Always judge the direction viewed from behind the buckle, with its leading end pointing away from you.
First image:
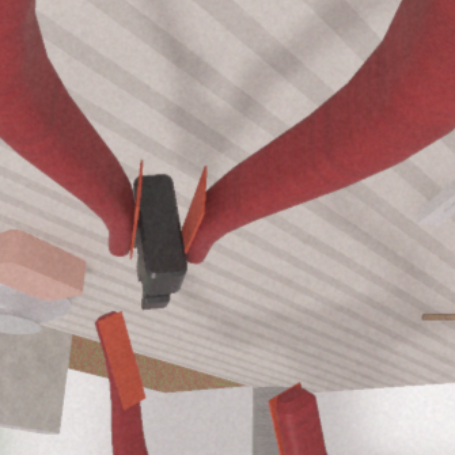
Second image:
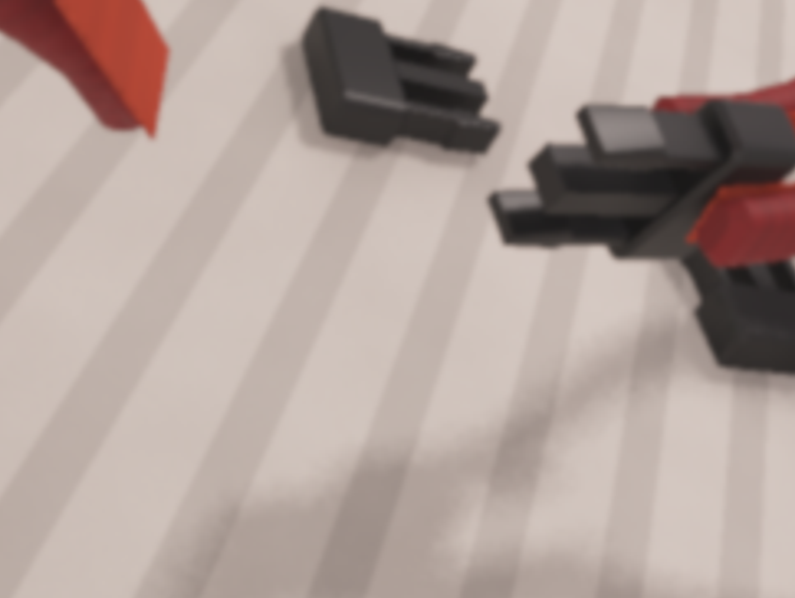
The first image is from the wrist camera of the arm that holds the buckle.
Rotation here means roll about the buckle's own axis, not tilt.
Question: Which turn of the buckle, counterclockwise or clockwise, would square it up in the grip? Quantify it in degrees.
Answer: Clockwise, 11.7°
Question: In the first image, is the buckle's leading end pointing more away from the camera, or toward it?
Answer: Away
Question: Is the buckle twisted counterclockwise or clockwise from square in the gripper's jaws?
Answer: Counterclockwise
